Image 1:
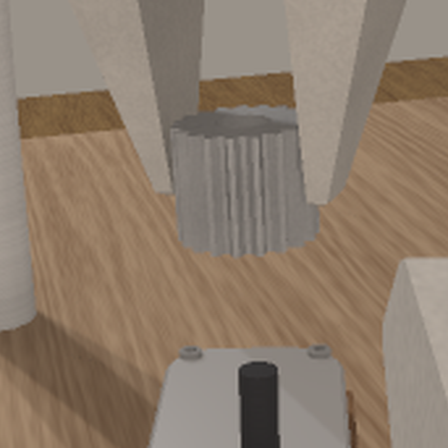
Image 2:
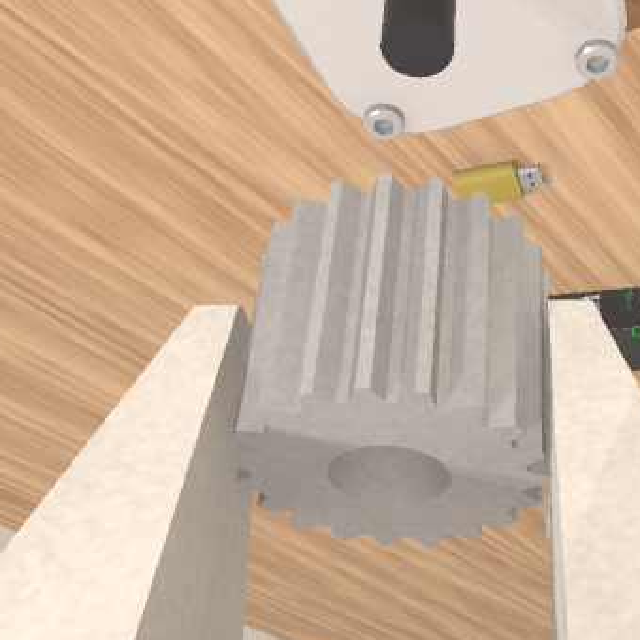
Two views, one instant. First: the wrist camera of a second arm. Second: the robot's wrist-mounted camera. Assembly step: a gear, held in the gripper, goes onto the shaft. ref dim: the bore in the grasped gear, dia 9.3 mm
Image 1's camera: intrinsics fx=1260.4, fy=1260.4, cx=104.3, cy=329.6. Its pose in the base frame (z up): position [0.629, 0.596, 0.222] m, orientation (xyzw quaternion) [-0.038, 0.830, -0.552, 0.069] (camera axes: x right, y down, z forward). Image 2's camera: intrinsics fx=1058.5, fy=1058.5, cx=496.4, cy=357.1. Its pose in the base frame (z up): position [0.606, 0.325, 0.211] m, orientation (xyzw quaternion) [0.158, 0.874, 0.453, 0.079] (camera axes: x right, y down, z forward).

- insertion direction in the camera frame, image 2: [0.00, -0.82, 0.58]
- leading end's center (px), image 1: (248, 234)
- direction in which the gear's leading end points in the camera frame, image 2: [0.02, -0.82, 0.58]
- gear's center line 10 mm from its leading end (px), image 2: (398, 369)
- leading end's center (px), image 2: (406, 274)
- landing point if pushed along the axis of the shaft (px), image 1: (252, 375)
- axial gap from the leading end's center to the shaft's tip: 27 mm
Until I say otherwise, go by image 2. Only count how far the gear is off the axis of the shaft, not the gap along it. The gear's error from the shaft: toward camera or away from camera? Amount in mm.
Away from camera, 3 mm.
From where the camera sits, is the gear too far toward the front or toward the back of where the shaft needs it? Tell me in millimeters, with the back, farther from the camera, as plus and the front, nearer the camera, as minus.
+3 mm
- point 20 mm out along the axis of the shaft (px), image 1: (255, 266)
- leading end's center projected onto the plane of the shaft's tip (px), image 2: (418, 69)
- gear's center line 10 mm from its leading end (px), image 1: (245, 178)
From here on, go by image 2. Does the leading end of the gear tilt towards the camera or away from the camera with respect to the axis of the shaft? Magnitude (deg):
0 degrees
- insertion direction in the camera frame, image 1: [0.07, 0.92, 0.38]
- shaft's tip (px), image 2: (417, 48)
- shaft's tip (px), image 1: (258, 369)
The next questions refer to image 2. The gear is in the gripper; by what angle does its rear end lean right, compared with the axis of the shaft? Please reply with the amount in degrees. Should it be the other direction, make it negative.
-1
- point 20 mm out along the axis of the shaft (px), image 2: (408, 196)
